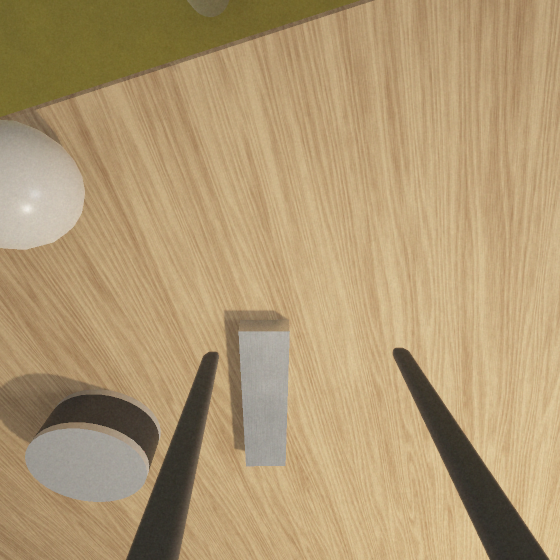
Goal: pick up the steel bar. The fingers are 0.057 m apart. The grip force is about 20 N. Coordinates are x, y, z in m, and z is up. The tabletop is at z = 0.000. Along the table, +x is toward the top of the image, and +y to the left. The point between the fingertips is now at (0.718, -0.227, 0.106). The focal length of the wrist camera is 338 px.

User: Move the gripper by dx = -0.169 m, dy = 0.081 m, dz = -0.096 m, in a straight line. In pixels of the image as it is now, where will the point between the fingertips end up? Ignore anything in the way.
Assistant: (187, 441)

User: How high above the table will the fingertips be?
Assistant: 0.010 m

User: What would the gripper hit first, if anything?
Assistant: The can

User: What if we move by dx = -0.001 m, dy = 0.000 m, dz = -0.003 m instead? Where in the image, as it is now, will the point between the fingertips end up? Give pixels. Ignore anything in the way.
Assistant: (305, 349)

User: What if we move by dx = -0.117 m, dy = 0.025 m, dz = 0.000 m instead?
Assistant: (245, 543)

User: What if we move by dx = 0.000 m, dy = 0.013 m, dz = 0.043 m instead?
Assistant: (261, 487)

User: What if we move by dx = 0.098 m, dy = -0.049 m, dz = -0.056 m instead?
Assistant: (444, 20)

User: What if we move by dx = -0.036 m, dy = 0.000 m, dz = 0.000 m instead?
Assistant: (302, 428)

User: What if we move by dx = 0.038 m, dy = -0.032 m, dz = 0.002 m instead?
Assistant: (429, 248)

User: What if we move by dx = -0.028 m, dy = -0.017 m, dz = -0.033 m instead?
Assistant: (333, 354)

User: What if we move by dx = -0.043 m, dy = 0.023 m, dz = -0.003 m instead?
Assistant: (244, 436)
